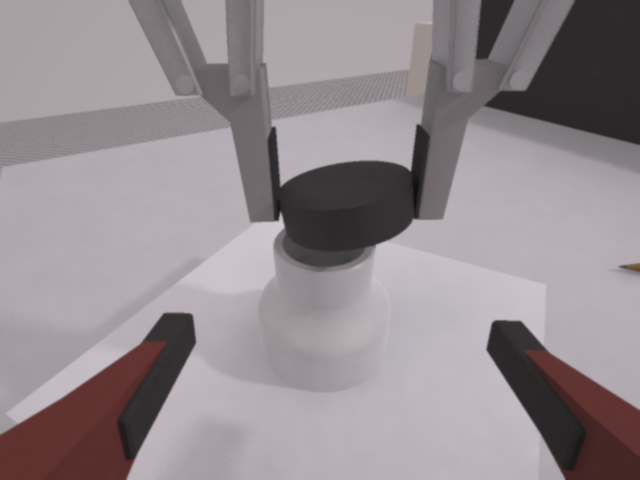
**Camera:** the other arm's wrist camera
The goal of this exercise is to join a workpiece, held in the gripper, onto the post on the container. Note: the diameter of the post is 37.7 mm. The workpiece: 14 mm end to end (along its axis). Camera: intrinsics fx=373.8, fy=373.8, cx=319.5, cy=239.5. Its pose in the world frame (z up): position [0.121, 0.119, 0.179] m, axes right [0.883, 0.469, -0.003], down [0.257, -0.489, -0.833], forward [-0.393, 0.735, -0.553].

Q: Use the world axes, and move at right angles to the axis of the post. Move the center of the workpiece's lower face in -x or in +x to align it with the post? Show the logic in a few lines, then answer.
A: Move right ≈ -8.4 mm, along [0.90, 0.43, 0.00]
Move away from the camera ≈ 1.6 mm, along [-0.43, 0.90, 0.00]
x: -8.4 × 0.9 + 1.6 × -0.43 = -8.2 mm
So: -x

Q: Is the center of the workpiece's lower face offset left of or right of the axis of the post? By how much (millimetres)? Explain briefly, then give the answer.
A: Leading end at [348, 219], post at [324, 241]
Gap along the axis ≈ 10.6 mm
Pushed straight on, it lands at [347, 244]
Its miss has a component of 23.0 px right
Scale that way ≈ 2.75 px/mm
Offset = 23.0 / 2.75 = 8.4 mm
So: Right, 8.4 mm

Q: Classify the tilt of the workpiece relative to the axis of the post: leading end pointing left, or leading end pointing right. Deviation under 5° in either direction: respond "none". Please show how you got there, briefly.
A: Leading end at [348, 219]
10 mm back along its center line: [344, 192]
If it were straight, that would be at [349, 192]
The difference has a component of 4.9 px left
At about 3.01 px/mm, that's 4.9 / 3.01 = 1.6 mm
Its top leans asin(1.6 / 10) = 9° that way, so its leading end points right
So: Right

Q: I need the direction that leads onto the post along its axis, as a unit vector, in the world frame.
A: [0.00, 0.00, -1.00]

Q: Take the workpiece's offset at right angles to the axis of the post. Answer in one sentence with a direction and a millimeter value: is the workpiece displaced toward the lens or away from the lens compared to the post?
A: It is displaced 1.6 mm toward the lens.

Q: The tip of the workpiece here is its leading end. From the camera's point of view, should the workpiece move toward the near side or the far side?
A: Toward the far side.

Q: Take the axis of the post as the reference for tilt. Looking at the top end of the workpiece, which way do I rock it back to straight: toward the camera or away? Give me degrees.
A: Toward the camera, 5°

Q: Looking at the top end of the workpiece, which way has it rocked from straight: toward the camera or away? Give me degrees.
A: Away from the camera, 5°

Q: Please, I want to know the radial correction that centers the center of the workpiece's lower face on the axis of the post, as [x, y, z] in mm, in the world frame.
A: [-8.3, -2.1, 0.0]

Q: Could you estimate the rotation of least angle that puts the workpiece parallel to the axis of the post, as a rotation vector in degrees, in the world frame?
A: [1, 11, 0]
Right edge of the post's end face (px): [373, 242]
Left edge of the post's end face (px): [275, 240]
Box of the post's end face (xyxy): [275, 216, 373, 271]
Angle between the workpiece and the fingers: 10°
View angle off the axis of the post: 56°
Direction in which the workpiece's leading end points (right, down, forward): [0.16, 0.87, 0.46]
